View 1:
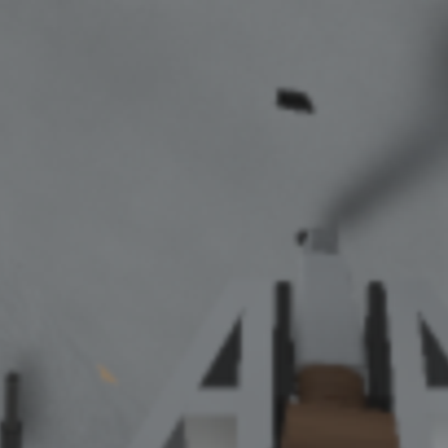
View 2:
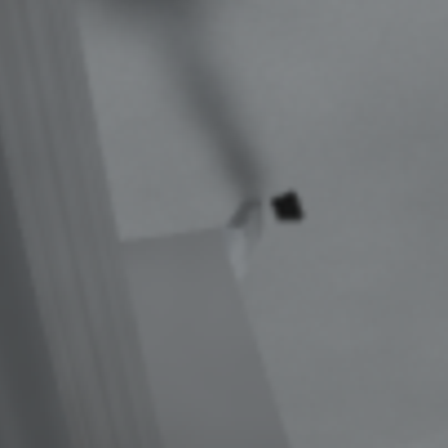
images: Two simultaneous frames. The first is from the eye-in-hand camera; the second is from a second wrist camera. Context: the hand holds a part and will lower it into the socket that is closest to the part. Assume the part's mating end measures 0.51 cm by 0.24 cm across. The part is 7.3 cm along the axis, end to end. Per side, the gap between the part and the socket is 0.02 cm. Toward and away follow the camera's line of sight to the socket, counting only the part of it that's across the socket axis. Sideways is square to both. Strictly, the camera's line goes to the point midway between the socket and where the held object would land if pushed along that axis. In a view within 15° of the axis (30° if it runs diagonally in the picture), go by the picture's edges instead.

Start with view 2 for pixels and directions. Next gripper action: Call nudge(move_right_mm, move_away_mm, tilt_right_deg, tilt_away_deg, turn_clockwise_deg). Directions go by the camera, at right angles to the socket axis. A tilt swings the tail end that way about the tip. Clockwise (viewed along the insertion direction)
nudge(3.2, 1.6, 18, 27, -11)

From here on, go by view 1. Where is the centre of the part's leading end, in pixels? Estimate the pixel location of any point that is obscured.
[321, 230]

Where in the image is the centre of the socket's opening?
[312, 240]

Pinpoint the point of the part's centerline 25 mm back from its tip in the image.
[326, 312]

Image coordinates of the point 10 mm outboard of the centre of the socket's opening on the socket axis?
[281, 283]

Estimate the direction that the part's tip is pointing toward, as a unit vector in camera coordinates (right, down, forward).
[0.00, -0.43, 0.90]

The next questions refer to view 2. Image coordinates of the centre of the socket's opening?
[287, 208]

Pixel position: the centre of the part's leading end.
[258, 207]

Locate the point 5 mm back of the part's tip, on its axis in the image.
[246, 225]

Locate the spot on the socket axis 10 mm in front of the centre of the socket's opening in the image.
[297, 275]

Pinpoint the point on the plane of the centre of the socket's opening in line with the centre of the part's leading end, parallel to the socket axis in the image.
[258, 203]

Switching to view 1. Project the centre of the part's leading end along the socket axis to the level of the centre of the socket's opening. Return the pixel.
[323, 228]

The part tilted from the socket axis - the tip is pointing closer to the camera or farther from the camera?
farther
